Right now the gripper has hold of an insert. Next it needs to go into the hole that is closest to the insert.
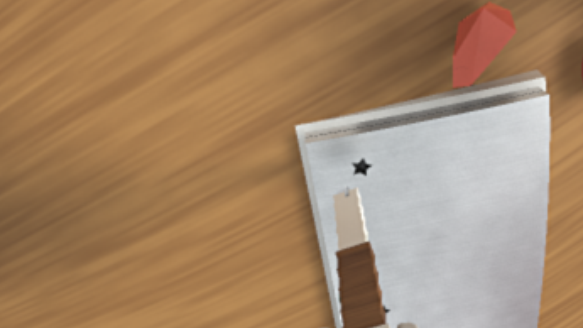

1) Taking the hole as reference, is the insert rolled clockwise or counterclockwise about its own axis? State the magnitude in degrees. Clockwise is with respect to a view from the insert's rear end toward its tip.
10° counterclockwise
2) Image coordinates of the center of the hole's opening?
(361, 167)
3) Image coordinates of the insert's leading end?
(345, 189)
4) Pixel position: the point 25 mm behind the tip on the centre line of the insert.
(352, 233)
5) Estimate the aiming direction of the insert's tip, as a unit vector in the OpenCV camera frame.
[0.05, -0.27, 0.96]
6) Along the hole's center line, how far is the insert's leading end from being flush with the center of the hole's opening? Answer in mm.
11.6 mm
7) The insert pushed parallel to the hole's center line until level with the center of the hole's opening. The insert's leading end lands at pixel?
(342, 172)
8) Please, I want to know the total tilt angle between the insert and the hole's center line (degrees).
1
